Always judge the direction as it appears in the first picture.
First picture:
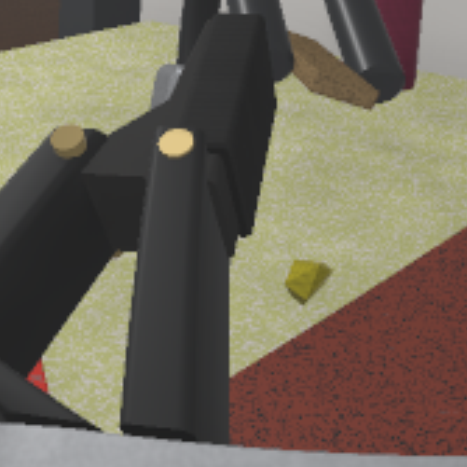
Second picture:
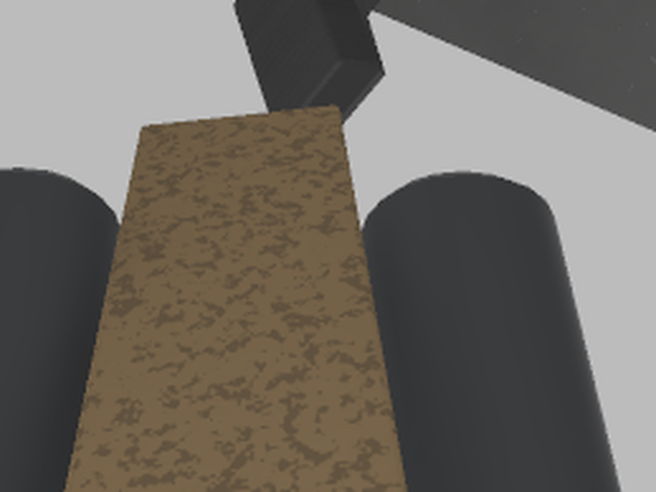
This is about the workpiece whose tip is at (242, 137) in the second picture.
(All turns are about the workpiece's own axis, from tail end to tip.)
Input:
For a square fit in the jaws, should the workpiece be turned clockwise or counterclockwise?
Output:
Counterclockwise
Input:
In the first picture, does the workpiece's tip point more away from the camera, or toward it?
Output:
Toward
